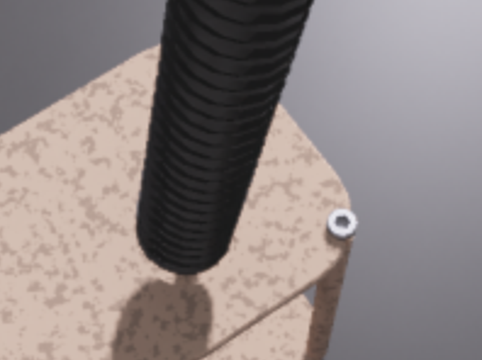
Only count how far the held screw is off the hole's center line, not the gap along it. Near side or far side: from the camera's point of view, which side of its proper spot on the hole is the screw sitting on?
Near side

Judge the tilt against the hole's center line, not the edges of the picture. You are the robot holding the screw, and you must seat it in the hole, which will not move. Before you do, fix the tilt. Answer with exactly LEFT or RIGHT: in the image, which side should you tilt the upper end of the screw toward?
LEFT

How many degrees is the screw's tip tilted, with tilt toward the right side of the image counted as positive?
-10°

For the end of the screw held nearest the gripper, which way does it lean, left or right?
right
